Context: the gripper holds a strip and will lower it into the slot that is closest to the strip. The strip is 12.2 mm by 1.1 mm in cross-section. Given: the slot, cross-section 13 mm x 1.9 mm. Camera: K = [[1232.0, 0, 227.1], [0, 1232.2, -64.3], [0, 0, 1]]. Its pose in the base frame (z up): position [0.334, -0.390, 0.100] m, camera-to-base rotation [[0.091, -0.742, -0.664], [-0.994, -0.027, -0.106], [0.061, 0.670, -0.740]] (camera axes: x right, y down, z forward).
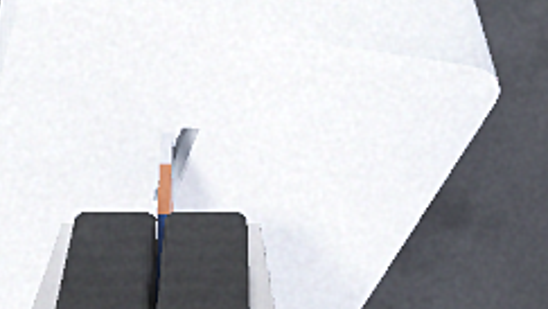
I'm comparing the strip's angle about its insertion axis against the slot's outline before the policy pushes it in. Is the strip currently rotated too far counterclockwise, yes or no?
Yes.
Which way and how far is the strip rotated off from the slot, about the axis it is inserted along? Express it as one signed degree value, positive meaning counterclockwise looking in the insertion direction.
+16°
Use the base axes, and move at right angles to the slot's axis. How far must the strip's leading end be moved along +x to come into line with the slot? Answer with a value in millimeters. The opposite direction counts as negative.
-2
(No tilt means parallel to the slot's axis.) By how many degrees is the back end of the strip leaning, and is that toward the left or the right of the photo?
4°, toward the left.
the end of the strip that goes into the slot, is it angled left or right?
right
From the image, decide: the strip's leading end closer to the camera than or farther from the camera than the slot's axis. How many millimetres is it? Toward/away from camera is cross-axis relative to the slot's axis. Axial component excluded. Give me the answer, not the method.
closer, 2 mm
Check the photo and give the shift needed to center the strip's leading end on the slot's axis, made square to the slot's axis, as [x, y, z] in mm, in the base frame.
[-2.0, -0.9, 0.0]
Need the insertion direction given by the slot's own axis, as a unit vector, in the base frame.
[0.00, 0.00, -1.00]
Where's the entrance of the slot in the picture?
(175, 168)
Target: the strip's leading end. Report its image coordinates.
(168, 169)
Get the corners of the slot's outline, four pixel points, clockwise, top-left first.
(182, 128), (200, 131), (168, 204), (152, 202)
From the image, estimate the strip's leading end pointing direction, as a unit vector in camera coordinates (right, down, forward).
[0.00, -0.66, 0.75]
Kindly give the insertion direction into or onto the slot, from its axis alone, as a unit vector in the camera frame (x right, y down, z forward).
[-0.06, -0.67, 0.74]
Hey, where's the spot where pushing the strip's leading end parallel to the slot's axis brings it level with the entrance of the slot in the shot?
(168, 156)
